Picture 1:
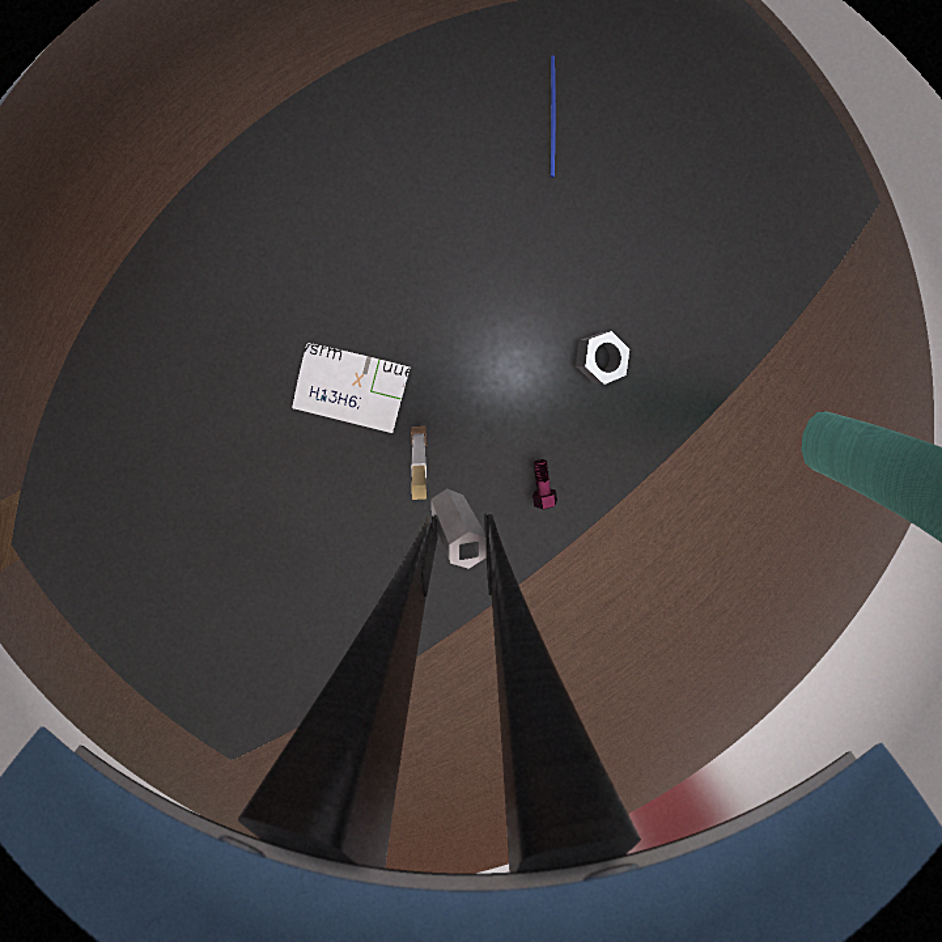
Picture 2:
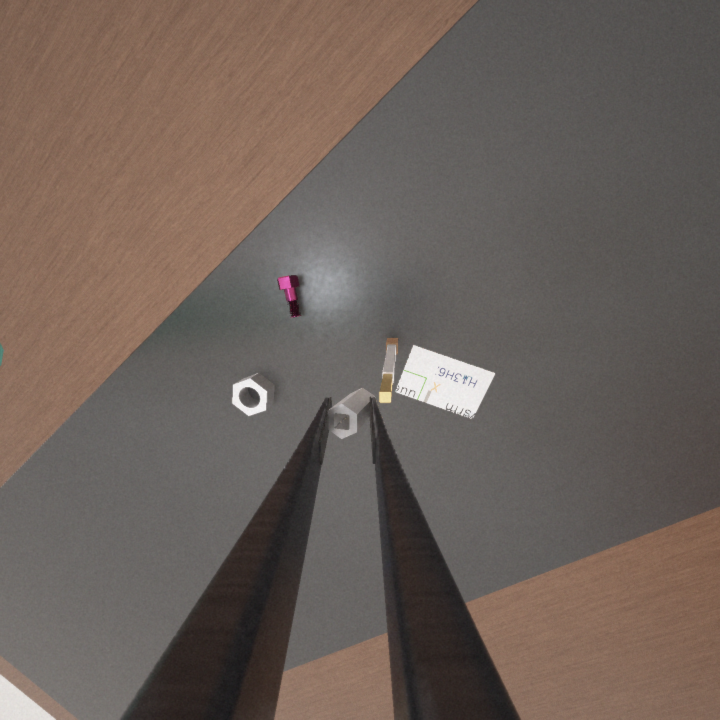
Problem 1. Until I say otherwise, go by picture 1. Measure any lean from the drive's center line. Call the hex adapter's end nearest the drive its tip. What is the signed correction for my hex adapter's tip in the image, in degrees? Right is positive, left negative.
8°
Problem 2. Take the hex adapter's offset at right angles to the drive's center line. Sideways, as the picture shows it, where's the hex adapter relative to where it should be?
Too far right
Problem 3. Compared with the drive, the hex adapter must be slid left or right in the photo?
Left
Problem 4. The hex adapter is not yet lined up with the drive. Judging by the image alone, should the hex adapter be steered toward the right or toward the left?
Toward the left
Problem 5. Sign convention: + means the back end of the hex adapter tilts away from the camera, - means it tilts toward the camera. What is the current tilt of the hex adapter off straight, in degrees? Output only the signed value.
+9
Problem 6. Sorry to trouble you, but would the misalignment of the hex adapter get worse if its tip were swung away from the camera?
No
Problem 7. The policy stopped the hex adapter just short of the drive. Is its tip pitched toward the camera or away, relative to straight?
Its tip is pitched toward the camera.
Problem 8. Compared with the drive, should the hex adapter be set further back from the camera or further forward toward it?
Further forward
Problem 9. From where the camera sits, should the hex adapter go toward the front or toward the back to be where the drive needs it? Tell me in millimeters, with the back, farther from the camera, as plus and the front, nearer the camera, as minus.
-2 mm
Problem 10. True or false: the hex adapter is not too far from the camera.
False
